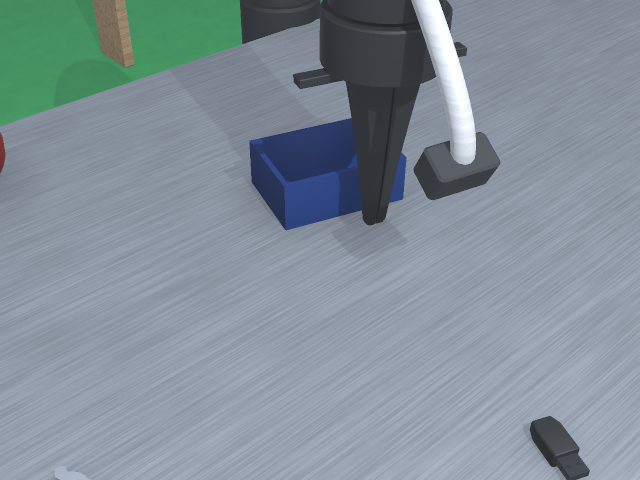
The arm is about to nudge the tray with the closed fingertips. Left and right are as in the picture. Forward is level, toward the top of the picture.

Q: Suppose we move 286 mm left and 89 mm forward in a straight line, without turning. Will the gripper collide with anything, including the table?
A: Yes
